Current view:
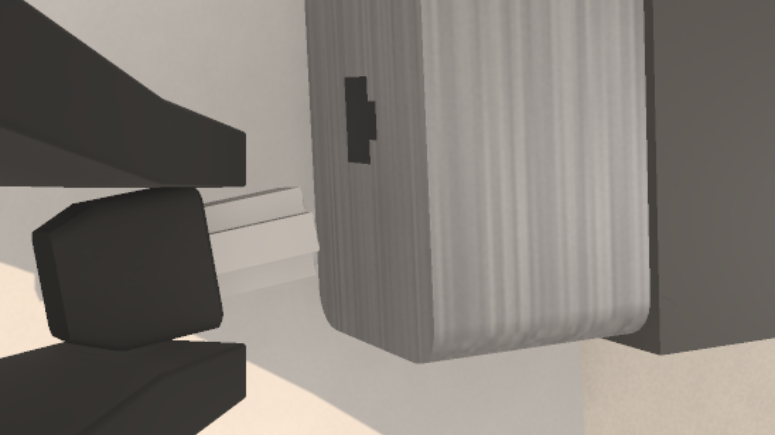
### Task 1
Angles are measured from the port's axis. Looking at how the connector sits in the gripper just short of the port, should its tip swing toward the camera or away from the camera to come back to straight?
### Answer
Its tip should swing 2° toward the camera.

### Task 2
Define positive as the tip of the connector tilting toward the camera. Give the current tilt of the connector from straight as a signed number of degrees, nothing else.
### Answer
-2

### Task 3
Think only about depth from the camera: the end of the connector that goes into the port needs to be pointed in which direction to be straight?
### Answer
Toward the camera

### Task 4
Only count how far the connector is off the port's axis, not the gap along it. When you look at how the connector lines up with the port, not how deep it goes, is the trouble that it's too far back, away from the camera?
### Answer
No

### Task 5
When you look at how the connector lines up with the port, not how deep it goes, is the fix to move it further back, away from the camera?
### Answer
Yes

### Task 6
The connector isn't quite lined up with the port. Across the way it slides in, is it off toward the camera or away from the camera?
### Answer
toward

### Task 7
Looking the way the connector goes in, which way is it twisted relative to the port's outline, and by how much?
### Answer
Counterclockwise, 4°

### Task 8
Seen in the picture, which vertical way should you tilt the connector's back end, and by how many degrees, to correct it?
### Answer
Up, 6°

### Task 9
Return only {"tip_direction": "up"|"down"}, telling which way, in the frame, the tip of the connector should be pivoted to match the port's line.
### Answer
{"tip_direction": "down"}

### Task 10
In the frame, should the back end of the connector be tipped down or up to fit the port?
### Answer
up

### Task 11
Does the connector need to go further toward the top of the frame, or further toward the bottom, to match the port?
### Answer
Further toward the top

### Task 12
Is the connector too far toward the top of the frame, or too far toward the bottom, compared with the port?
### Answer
Too far toward the bottom

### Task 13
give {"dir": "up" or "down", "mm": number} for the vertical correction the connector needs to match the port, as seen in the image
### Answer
{"dir": "up", "mm": 14}
